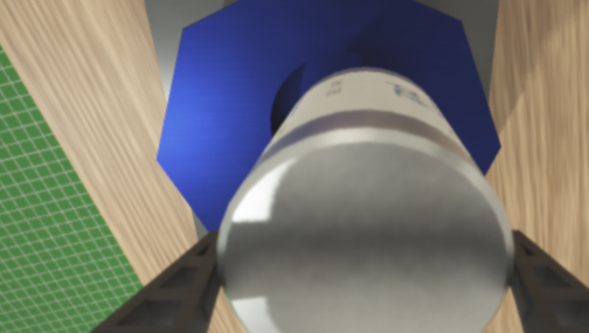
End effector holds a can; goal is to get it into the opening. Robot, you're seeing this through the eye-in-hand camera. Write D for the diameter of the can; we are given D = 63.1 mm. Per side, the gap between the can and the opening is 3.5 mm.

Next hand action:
Swing the can's rear end 2.6° to the right and 4.2° further from the camera, pivoting on its leading end. Move the can 0.0083 m to the left and 0.0037 m further from the camera. Then guide it straight in.
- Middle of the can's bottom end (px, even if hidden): (365, 148)
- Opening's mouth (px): (344, 127)
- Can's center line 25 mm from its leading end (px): (365, 170)
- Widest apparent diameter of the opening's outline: 147 px
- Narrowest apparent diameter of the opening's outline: 140 px
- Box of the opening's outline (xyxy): [270, 52, 417, 192]
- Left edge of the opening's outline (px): (271, 132)
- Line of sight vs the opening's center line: 19.2°
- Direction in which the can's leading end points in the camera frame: [0.00, -0.37, 0.93]
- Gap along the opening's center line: 0.0373 m
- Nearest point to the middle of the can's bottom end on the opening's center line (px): (345, 158)
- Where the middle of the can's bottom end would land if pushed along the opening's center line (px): (361, 118)
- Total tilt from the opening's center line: 4.9°
